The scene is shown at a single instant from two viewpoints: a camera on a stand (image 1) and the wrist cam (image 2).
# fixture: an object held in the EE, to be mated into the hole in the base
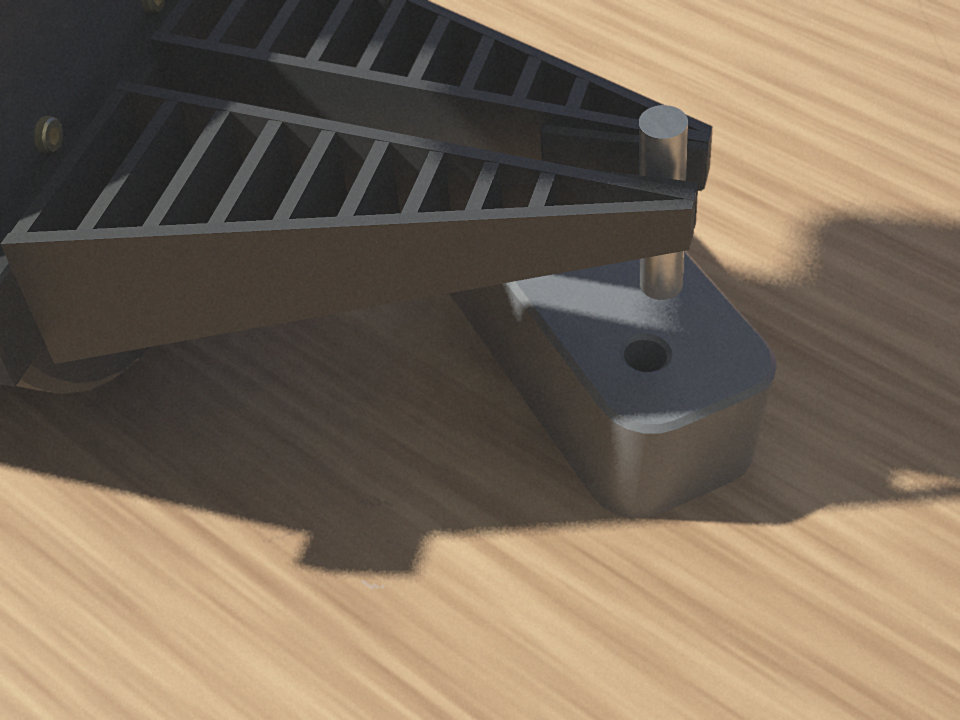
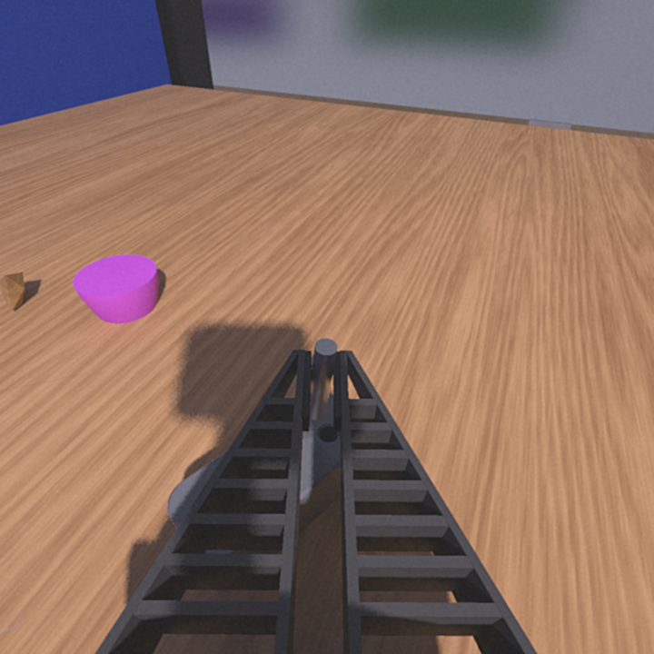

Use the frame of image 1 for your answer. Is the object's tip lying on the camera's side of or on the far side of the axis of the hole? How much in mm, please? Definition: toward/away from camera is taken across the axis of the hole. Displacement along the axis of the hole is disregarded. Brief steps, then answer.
Image 1: tip at (661, 283), hole at (645, 352)
Image 2: tip at (316, 411), hole at (328, 432)
Let g be the gap along the axis, d the offset away from image 1's camera, and s the offset to the right in image 1
s ≈ 0.7 mm
In image 1 it looks 10.4 mm out along the axis: 0.67 g + 0.74 d = 10.4
In image 2 it looks -4.2 mm across the axis (right is positive): -0.99 d - 0.11 s = -4.2
Solving: g = 10.9 mm, d = 4.2 mm
So: Far side, 4.2 mm

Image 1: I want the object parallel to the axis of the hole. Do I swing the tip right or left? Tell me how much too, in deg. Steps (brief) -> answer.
Tip at (661, 283)
30 mm back along its center line: (663, 133)
If it were straight, that would be at (685, 123)
The difference has a component of 20.9 px left
At about 7.69 px/mm, that's 20.9 / 7.69 = 2.7 mm
Its top leans asin(2.7 / 30) = 5° that way, so its tip points right
So: Left, 5 deg

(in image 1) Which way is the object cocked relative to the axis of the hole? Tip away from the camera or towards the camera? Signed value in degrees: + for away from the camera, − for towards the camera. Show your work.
If it were straight, the object would be seen about 45° from end-on
It's seen about 41° from end-on
Its top leans 45 - 41 = 4° towards the camera, so its tip points away from the camera
So: 4

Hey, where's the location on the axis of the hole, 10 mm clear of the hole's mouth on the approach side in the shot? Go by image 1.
(652, 307)

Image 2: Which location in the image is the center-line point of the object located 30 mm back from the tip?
(325, 351)

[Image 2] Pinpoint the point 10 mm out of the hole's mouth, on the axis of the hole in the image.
(329, 414)

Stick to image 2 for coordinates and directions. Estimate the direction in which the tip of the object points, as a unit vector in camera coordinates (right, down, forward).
[-0.10, 0.70, 0.70]

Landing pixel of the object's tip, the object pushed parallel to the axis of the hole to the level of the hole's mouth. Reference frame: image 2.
(316, 431)

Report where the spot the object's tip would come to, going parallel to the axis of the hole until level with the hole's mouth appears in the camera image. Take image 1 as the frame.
(653, 333)

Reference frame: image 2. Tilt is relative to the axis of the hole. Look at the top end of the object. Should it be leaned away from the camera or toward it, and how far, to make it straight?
Away from the camera, 5 degrees
